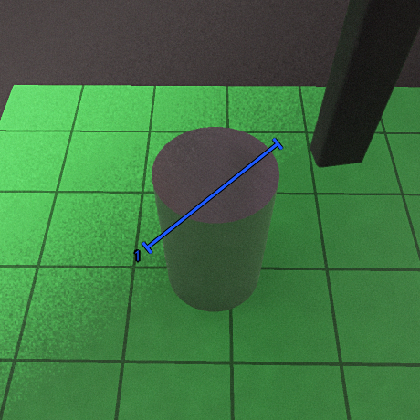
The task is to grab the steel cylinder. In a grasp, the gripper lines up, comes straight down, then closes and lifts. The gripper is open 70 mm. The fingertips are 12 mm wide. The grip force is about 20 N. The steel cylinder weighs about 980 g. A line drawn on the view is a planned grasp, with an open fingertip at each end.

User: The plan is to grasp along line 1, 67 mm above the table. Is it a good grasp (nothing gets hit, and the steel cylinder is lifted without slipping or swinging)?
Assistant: Yes.
